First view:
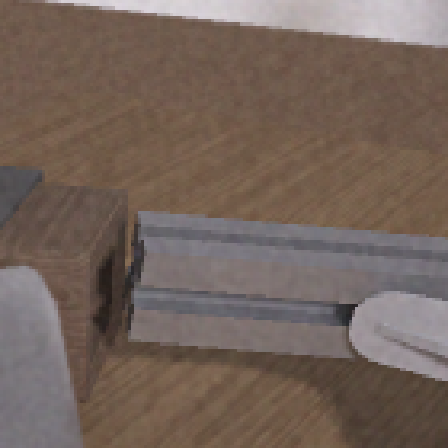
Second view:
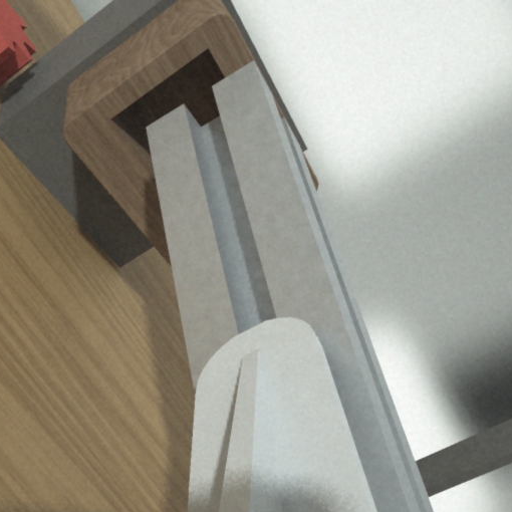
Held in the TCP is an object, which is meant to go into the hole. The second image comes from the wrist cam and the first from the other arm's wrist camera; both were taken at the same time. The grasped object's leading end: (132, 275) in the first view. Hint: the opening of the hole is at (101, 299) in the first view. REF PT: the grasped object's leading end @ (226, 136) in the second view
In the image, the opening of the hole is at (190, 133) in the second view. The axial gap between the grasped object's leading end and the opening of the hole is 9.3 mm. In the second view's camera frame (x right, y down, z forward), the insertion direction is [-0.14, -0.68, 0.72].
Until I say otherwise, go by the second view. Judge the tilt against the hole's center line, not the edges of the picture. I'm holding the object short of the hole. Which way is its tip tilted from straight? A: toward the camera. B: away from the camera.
A
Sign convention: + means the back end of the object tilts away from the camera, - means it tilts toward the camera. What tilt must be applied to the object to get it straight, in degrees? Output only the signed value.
-17
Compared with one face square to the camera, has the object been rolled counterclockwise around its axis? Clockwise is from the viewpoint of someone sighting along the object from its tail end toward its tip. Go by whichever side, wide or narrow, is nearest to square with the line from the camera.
yes
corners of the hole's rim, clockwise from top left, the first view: (114, 236), (110, 319), (89, 363), (92, 276)
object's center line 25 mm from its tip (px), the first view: (210, 281)
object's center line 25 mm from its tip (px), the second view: (246, 207)
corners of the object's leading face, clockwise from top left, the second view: (145, 127), (253, 60), (299, 145), (204, 196)
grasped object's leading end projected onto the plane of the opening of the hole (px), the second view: (220, 122)
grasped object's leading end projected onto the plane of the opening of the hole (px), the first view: (104, 272)
